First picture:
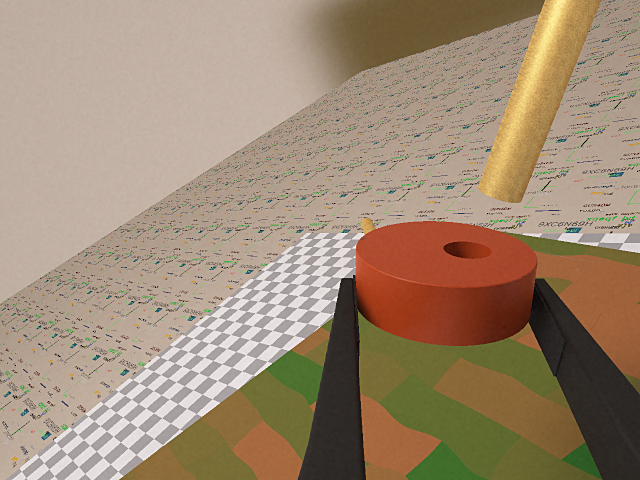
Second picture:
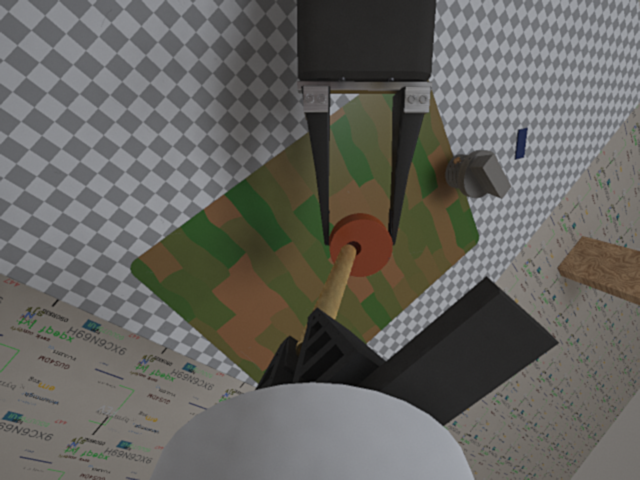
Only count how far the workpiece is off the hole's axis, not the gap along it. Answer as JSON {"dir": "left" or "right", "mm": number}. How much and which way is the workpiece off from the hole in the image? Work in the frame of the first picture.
{"dir": "right", "mm": 7}
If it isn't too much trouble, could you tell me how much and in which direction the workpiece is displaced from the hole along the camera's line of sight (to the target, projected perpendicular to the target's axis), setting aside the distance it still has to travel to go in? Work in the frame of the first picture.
3 mm toward the camera
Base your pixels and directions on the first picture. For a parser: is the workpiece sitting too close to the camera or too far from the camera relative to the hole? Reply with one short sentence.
It is too close to the camera.
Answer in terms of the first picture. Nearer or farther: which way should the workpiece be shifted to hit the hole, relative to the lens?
Farther
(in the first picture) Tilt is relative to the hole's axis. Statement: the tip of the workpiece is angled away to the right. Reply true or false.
false
